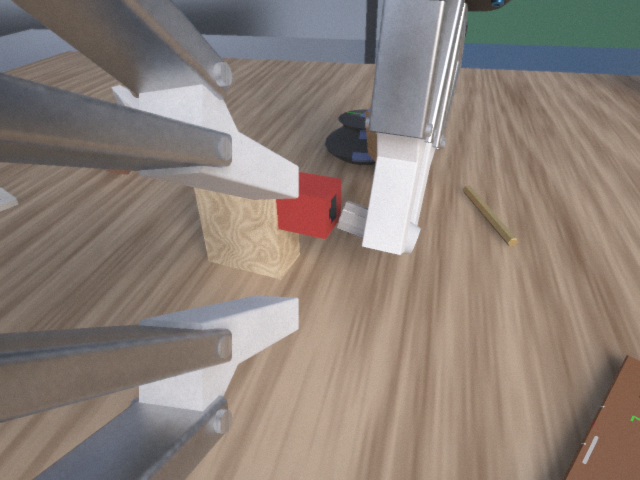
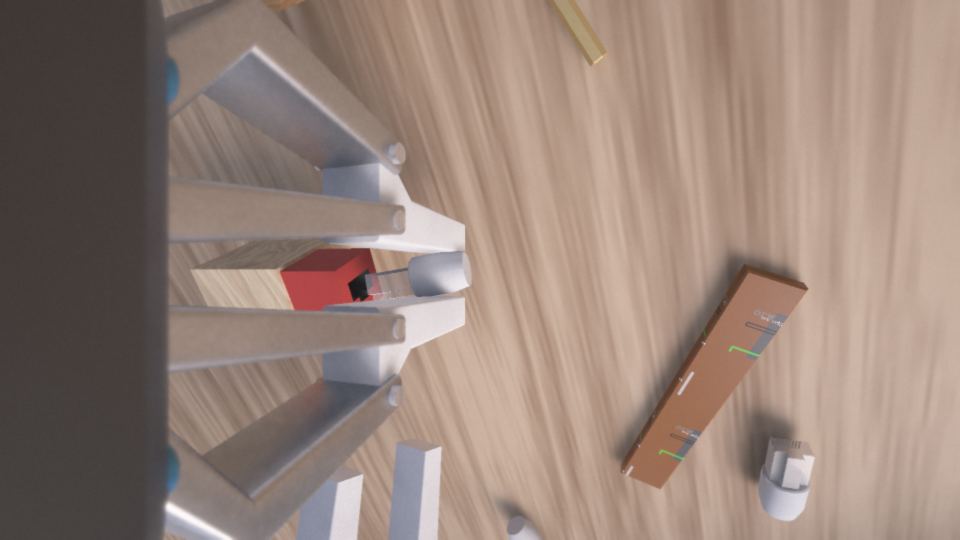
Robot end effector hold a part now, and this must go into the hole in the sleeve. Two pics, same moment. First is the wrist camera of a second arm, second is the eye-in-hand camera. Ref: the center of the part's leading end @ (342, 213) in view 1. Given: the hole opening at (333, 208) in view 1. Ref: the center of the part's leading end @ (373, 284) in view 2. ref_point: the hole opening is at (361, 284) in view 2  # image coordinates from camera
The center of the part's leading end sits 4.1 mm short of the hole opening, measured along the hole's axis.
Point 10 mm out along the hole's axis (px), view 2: (386, 285)
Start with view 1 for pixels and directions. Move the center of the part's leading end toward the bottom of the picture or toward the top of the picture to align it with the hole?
Up
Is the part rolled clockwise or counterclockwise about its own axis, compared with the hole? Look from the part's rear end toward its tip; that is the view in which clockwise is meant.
Clockwise
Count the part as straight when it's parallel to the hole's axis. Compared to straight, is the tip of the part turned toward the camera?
Yes
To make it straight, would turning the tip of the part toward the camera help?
No
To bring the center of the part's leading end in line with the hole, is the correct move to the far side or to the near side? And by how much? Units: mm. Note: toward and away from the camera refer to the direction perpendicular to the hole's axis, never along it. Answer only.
0 mm
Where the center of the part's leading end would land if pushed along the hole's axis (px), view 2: (363, 284)
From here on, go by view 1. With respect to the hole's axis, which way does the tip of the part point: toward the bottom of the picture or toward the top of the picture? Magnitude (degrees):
Up, 9°
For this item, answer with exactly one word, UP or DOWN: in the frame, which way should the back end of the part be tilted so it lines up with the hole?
UP
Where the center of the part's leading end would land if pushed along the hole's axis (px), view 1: (333, 212)
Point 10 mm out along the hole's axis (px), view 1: (356, 213)
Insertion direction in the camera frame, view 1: [-0.93, -0.21, 0.32]
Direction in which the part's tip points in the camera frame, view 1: [-0.93, -0.36, 0.11]
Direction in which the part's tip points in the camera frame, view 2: [-0.97, 0.16, 0.17]
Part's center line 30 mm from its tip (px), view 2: (459, 270)
